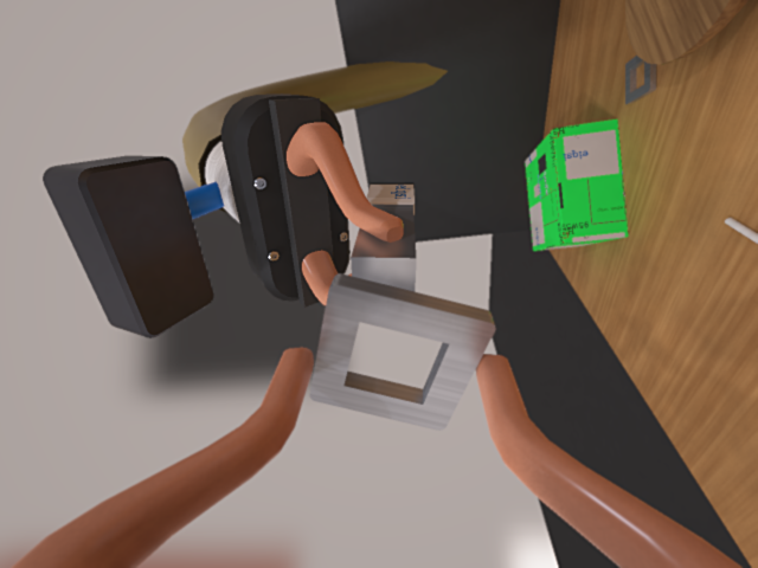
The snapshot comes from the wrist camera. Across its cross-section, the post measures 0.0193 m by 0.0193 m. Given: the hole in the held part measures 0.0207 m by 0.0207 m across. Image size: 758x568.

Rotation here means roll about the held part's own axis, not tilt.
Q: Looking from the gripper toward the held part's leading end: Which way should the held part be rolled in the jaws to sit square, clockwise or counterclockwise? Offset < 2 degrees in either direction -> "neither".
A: Counterclockwise

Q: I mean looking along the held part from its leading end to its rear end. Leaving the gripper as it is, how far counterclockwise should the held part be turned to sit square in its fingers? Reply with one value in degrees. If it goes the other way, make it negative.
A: -13.5
